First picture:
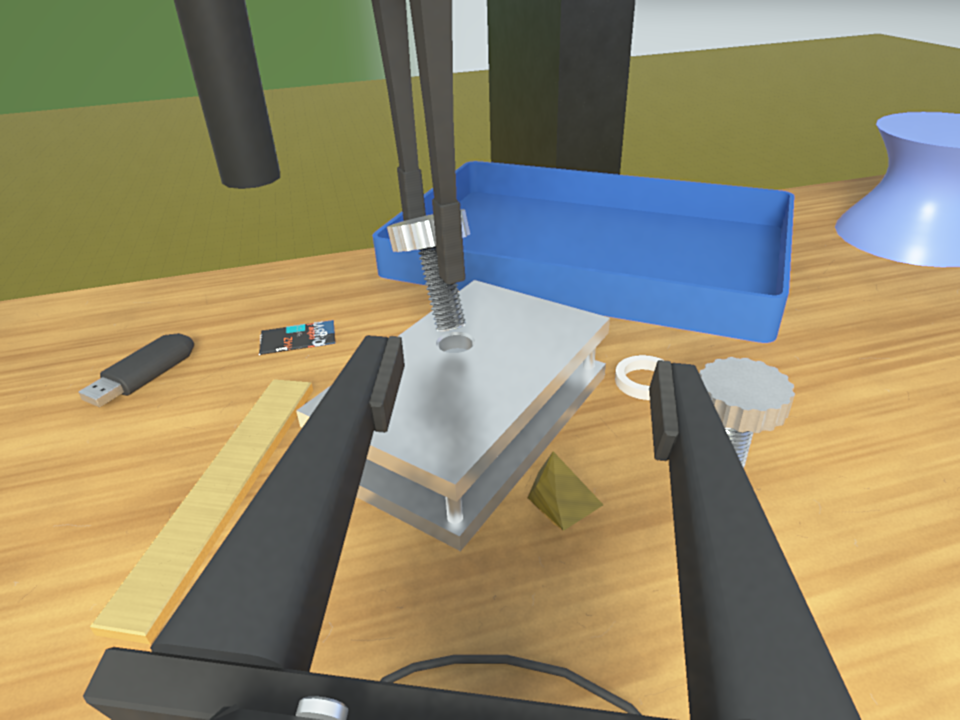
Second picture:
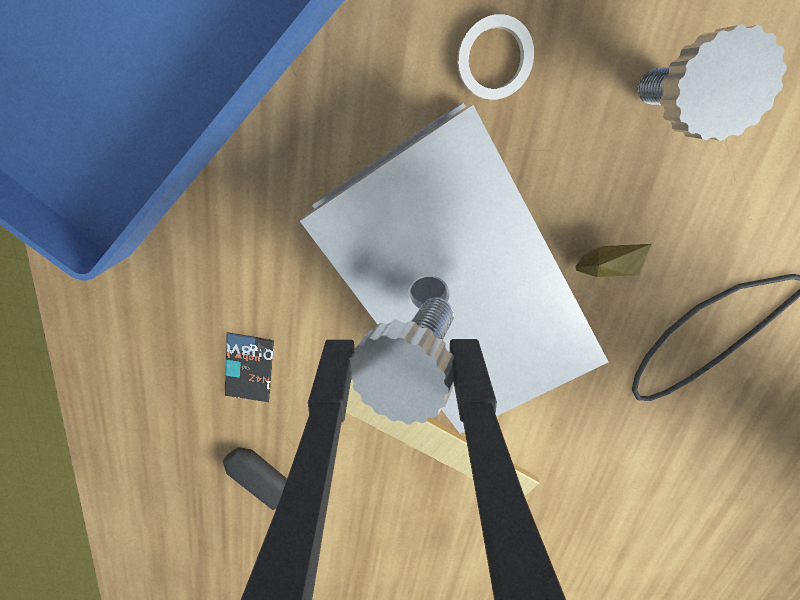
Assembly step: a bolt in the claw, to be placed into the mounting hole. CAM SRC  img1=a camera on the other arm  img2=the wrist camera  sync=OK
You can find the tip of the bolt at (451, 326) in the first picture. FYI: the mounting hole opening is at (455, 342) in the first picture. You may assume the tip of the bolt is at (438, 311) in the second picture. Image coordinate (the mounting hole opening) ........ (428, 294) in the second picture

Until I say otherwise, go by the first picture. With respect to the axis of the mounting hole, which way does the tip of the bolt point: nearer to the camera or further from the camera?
Nearer

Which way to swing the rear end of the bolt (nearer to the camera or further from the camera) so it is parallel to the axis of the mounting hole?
Nearer

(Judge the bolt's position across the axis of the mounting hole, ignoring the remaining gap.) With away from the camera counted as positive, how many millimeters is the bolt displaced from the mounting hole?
-3.4 mm

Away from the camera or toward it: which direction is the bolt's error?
Toward the camera.

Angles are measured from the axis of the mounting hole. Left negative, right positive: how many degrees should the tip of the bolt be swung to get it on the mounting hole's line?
-9°

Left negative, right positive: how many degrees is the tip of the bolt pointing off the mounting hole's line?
9°
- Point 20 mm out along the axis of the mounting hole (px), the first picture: (452, 297)
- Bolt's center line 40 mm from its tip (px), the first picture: (426, 221)
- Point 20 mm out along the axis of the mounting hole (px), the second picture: (431, 320)
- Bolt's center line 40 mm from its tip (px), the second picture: (398, 379)
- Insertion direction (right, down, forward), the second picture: [0.00, -0.43, 0.90]
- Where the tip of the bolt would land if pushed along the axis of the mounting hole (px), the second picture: (436, 300)
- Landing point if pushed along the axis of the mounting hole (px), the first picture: (452, 347)
